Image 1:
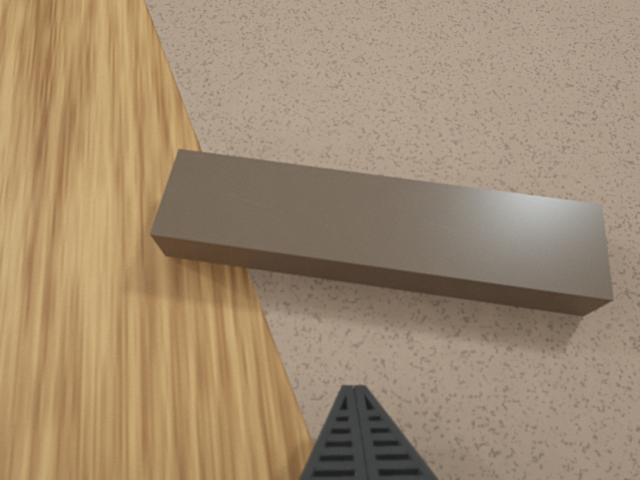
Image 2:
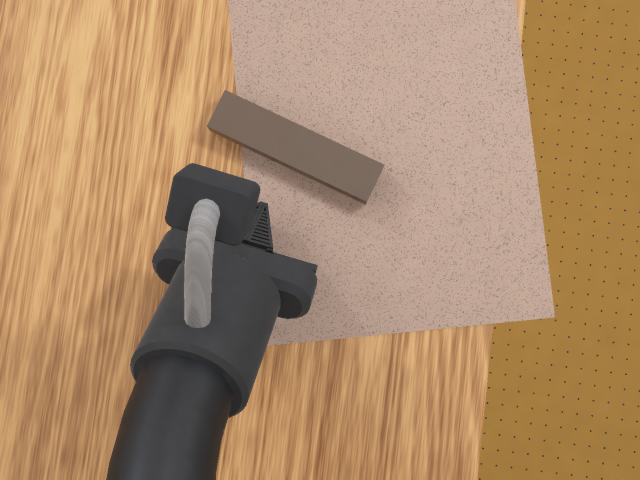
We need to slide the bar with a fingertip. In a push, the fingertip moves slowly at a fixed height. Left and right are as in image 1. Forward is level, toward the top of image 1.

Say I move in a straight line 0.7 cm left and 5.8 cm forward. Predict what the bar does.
It slides, and turns clockwise by about 20° (seen from above).

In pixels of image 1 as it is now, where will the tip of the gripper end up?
(324, 202)

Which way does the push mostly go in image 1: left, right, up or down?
up

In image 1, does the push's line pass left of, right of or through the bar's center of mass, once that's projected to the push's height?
Left of it

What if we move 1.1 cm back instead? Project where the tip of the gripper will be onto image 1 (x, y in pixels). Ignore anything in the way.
(354, 457)
